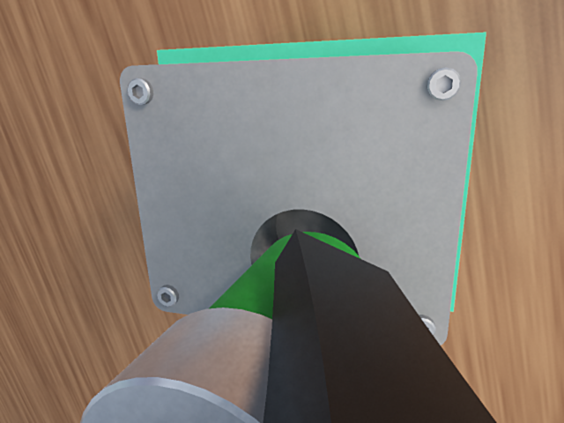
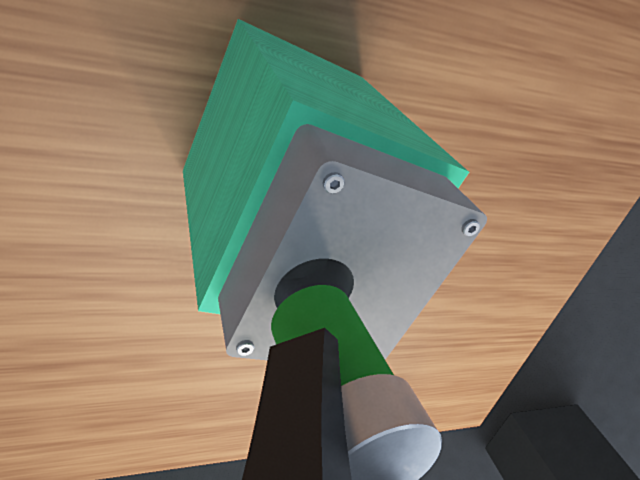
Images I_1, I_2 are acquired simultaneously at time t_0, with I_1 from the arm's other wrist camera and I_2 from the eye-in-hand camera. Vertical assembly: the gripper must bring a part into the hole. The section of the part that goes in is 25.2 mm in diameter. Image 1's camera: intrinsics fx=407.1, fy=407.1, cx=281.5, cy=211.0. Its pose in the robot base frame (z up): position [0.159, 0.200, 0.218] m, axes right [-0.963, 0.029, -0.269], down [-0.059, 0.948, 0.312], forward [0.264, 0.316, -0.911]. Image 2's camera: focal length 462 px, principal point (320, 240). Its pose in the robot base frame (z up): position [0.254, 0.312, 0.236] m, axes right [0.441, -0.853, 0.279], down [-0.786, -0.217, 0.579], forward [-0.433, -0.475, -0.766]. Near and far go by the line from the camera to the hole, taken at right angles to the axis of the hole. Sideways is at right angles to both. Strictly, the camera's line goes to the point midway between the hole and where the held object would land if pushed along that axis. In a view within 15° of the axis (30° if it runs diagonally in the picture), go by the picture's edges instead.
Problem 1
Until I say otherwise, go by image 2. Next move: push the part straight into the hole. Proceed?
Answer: Not yet. Swing the part's back end 4 deg left, pivoting on its tip. Shift the part 0.0039 m right and 0.0018 m to the near side. Then slide it straight in.
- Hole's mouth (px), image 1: (303, 262)
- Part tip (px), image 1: (313, 288)
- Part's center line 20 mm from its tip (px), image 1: (282, 341)
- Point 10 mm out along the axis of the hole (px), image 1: (292, 283)
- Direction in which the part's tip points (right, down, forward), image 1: [0.32, -0.27, 0.91]
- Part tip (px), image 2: (311, 318)
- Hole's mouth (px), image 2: (314, 291)
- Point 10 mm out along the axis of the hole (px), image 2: (324, 313)
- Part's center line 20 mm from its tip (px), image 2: (335, 368)
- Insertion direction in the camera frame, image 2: [-0.28, -0.58, 0.77]
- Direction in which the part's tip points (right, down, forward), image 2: [-0.33, -0.54, 0.77]
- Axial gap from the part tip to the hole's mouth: 0.0082 m
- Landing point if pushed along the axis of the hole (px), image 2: (304, 299)
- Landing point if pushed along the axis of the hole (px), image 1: (320, 271)
